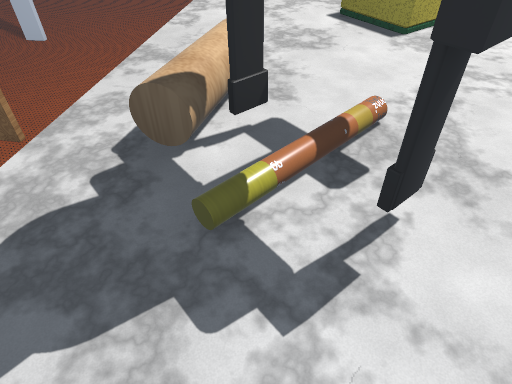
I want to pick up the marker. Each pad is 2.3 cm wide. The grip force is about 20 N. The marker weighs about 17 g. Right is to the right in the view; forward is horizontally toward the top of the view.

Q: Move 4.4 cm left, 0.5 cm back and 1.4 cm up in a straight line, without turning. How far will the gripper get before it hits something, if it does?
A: About 1.5 cm
